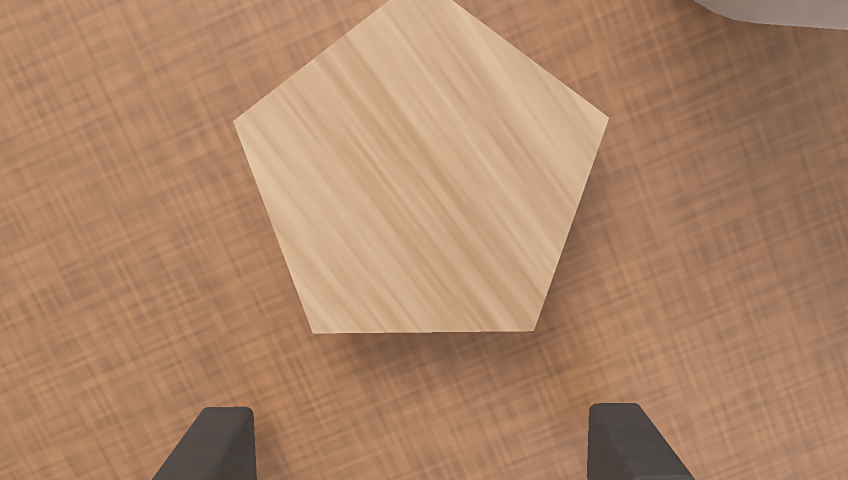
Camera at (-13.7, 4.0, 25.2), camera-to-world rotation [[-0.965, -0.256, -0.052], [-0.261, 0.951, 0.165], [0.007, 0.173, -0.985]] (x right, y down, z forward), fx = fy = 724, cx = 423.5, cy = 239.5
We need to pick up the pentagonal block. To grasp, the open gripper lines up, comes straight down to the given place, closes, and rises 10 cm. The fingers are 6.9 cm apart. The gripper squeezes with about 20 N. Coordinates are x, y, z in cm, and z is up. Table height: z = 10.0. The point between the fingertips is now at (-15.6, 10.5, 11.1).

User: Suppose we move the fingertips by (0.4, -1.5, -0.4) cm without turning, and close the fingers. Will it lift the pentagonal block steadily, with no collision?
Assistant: No

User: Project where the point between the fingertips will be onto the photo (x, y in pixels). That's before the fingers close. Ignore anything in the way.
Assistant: (423, 367)

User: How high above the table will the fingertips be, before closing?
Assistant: 0.7 cm
